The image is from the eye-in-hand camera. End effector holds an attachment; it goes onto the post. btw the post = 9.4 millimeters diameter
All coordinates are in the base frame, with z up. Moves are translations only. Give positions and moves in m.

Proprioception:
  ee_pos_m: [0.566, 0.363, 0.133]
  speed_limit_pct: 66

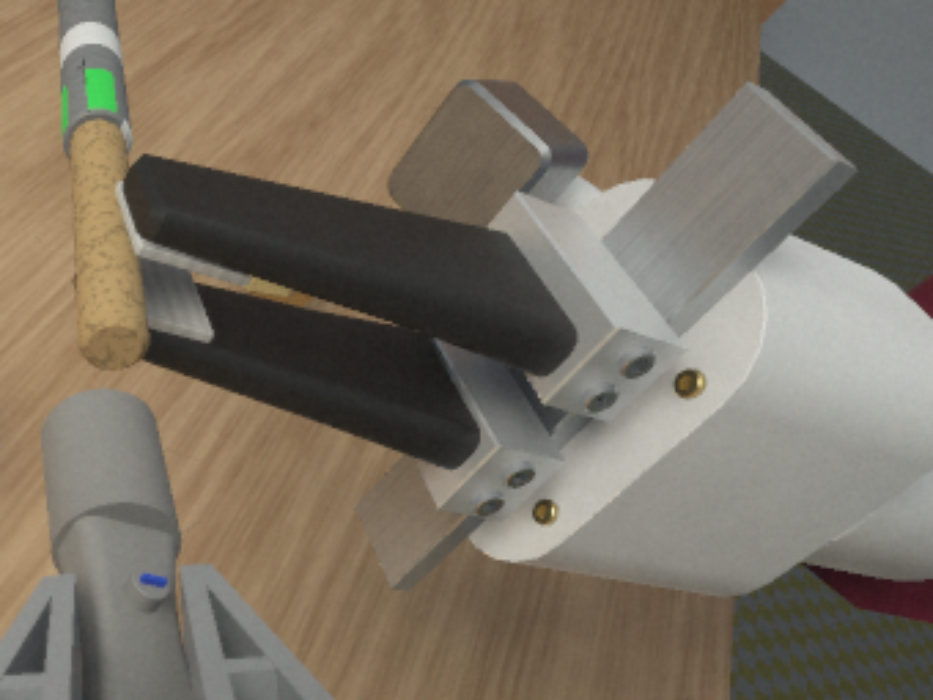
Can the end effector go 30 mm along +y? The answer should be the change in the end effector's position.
[0.000, 0.030, 0.000]
